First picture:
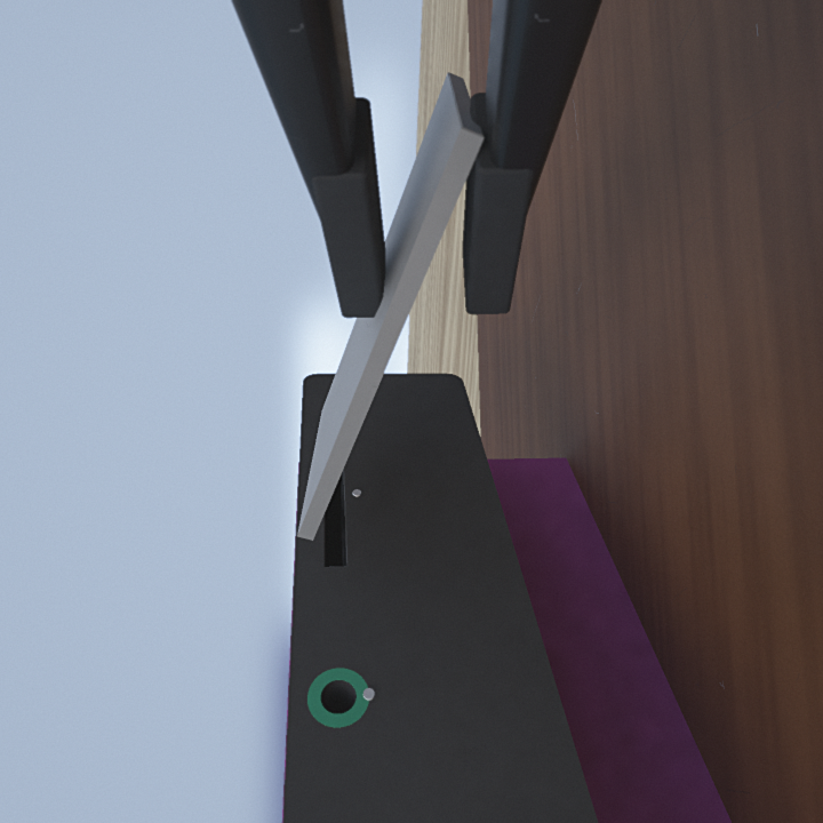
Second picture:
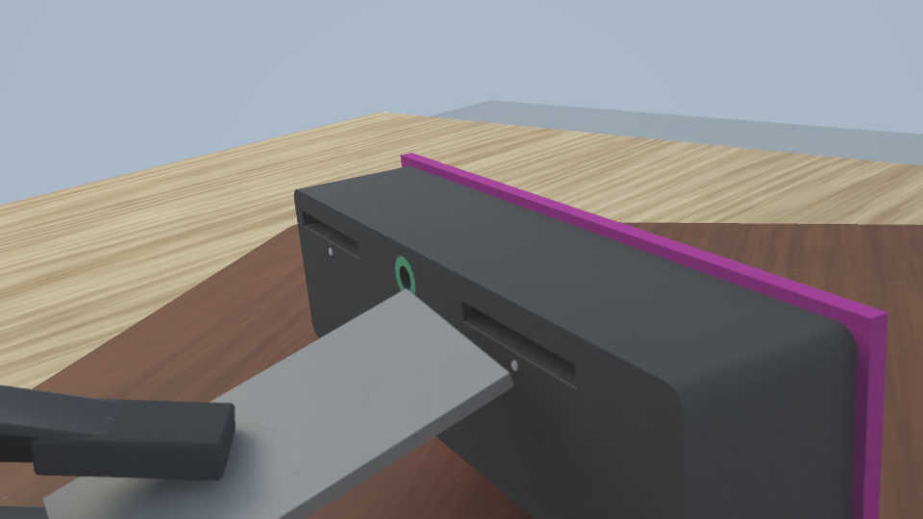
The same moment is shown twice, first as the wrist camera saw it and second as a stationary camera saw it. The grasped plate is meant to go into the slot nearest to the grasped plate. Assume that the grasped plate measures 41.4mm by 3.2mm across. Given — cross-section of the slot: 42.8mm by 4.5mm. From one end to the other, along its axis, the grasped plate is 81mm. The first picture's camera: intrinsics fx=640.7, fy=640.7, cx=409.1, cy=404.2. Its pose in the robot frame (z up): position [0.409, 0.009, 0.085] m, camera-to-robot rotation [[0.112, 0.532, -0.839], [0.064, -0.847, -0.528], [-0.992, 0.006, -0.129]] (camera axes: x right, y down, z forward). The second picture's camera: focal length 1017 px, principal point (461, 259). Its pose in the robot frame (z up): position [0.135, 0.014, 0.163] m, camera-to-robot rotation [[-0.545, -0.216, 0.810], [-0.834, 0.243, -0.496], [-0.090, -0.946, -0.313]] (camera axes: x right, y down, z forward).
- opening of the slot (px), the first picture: (334, 494)
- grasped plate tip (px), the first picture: (317, 468)
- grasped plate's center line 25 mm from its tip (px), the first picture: (351, 382)
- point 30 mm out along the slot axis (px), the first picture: (335, 391)
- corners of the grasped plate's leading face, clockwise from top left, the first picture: (321, 411), (334, 415), (312, 541), (296, 537)
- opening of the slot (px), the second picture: (513, 341)
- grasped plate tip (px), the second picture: (456, 333)
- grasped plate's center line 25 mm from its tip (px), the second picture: (346, 399)
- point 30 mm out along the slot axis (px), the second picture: (376, 383)
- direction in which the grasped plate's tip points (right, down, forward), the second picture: [0.83, -0.48, 0.30]
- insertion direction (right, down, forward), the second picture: [0.87, -0.23, 0.43]
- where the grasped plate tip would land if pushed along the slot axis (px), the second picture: (504, 319)
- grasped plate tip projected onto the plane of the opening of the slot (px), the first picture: (318, 503)

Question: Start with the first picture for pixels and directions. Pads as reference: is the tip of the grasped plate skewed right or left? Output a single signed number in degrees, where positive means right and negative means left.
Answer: -23

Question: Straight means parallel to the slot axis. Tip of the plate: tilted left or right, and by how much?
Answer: Left by 16°

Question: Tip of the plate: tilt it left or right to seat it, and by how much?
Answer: Right by 16°

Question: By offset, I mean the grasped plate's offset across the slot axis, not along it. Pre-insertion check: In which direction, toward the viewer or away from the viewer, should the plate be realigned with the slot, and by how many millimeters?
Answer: Away from the viewer, 3.1 mm

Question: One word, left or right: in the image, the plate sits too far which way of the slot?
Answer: left

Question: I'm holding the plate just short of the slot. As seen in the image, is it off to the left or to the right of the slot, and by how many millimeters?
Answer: To the left, 3.8 mm

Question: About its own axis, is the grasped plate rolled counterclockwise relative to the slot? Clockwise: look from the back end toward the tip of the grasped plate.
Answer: no

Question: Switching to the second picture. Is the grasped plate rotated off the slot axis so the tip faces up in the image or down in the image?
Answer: up

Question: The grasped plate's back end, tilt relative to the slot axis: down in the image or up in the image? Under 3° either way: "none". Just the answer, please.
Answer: down

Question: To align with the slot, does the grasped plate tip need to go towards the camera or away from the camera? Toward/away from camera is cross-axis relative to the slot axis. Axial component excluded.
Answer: towards

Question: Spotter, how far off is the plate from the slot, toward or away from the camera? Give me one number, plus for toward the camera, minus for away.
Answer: -1.1 mm

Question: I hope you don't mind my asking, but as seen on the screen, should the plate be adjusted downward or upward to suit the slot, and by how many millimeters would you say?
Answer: Downward, 4.8 mm
